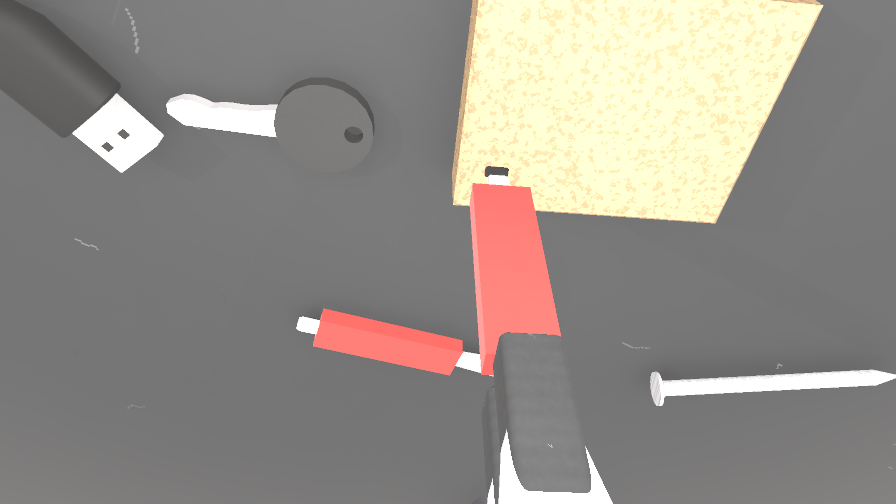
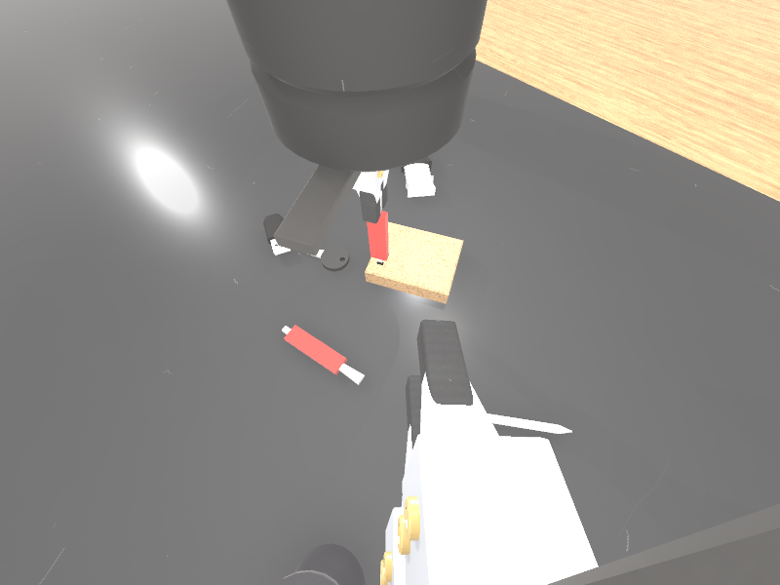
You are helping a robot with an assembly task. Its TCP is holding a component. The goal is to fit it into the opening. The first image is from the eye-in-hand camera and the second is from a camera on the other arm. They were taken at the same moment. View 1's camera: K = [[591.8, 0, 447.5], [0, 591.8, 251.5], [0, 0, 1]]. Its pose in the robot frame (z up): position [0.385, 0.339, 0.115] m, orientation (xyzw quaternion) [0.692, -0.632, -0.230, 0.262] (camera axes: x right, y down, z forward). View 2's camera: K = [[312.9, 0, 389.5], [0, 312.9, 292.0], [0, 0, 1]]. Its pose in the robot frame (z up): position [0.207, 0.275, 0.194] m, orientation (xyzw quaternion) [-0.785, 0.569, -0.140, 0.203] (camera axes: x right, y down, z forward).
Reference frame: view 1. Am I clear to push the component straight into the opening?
Yes. It's lined up and straight, so guide it straight in.
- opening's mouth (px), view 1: (496, 172)
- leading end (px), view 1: (497, 178)
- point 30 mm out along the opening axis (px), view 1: (510, 271)
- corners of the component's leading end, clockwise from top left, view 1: (489, 174), (506, 175), (505, 182), (488, 181)
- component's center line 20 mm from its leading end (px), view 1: (506, 242)
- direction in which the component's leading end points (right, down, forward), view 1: [-0.01, -0.65, 0.76]
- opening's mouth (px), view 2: (380, 263)
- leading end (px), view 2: (380, 261)
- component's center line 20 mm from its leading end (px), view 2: (378, 243)
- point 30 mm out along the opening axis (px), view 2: (378, 235)
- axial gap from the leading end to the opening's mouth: 2.3 mm
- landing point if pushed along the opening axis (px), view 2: (380, 263)
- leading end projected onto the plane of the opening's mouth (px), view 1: (496, 172)
